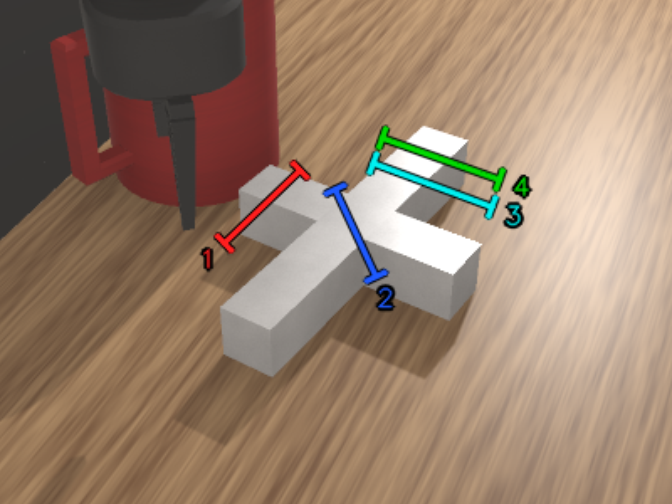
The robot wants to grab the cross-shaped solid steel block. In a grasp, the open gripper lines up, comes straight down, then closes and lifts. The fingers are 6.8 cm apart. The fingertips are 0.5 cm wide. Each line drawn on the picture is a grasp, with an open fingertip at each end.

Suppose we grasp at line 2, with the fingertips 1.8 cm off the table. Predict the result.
It's held firmly, and lifts cleanly.
